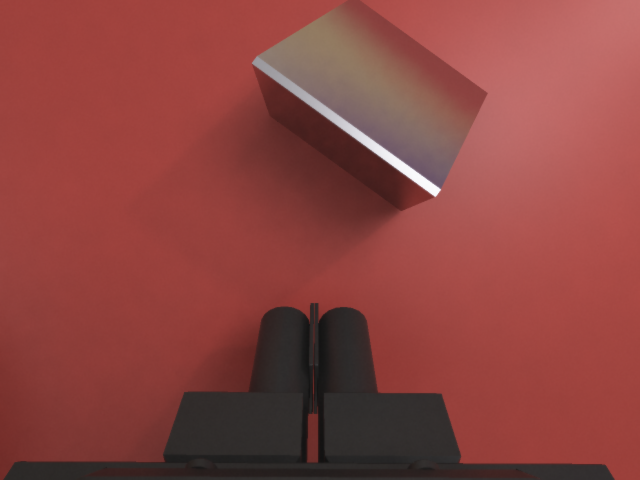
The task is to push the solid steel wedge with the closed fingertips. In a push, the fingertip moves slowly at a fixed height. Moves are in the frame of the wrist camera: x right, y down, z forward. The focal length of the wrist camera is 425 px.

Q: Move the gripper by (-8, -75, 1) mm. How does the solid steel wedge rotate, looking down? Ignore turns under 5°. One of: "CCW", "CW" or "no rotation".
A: CW
